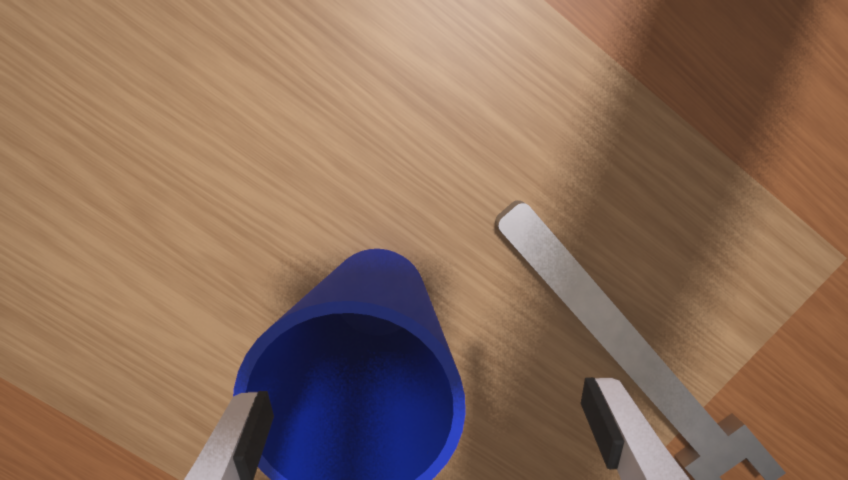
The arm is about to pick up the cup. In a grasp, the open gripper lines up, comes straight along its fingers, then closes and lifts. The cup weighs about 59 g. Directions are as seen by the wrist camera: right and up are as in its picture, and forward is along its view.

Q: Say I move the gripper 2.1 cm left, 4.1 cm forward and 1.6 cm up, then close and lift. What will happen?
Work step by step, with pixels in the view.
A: Open fingertips: (246, 302) and (469, 294)
Their height above the table: 8.6 cm
Way in: clear.
The fingers overlap it by 1.6 cm from their tips.
They meet a corner or a slope.
That's too steep for friction to hold.
Answer: It slips out as the fingers close.

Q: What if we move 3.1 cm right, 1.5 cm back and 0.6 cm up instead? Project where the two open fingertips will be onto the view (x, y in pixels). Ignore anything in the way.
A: (413, 398) and (776, 383)

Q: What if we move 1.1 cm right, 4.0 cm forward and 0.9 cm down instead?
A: (351, 386) and (575, 377)

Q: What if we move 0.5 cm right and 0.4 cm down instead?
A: (294, 421) and (604, 409)
